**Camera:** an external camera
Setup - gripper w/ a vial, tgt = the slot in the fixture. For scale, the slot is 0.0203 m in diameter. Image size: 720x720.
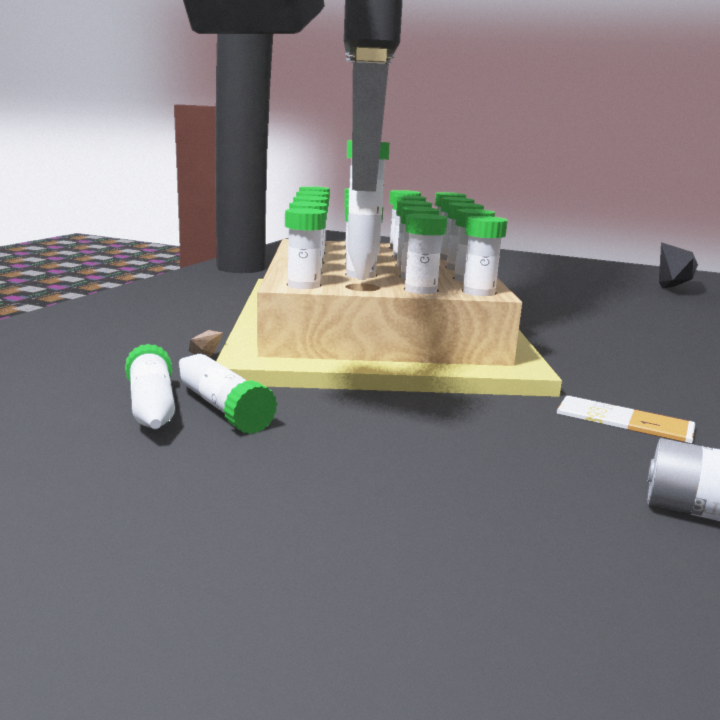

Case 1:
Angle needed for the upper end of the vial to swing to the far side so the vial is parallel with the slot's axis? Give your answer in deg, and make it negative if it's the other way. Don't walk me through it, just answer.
-3

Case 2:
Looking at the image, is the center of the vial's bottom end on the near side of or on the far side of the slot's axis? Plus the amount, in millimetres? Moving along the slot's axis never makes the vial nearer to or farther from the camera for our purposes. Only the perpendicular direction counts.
Can't tell exactly from this view: probably between 4 mm to the near side and 7 mm to the far side. A closer look or another angle would help.

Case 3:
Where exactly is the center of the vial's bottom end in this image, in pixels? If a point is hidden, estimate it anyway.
(362, 279)

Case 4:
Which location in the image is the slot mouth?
(362, 287)

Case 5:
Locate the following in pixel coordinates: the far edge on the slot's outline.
(362, 283)

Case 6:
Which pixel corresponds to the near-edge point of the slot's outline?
(362, 291)

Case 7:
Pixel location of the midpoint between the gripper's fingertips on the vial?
(363, 188)

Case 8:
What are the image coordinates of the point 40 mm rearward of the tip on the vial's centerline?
(365, 207)

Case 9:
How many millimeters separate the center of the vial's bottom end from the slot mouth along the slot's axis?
5 mm

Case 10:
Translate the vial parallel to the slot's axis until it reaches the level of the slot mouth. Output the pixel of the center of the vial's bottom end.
(361, 287)

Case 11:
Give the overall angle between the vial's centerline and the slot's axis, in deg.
3°
